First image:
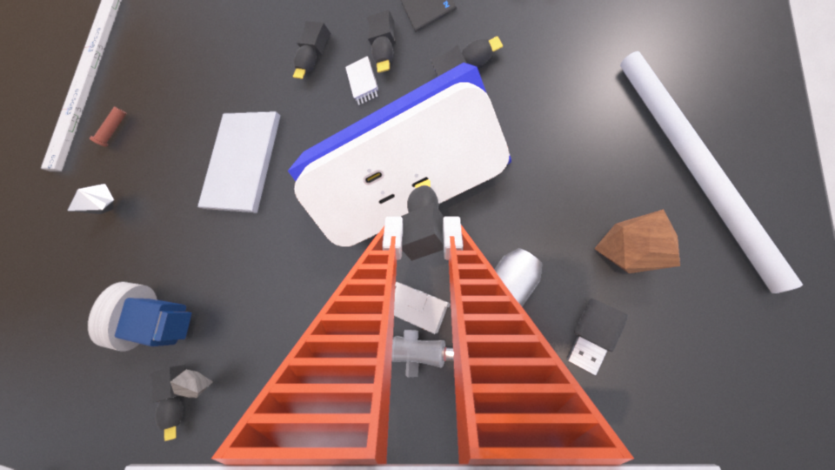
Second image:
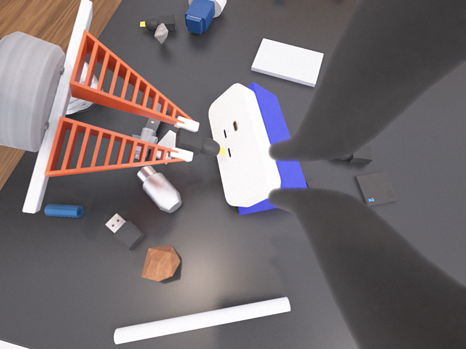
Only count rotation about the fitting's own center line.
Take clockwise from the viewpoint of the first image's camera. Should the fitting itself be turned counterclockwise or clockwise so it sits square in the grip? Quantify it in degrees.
clockwise, 29°
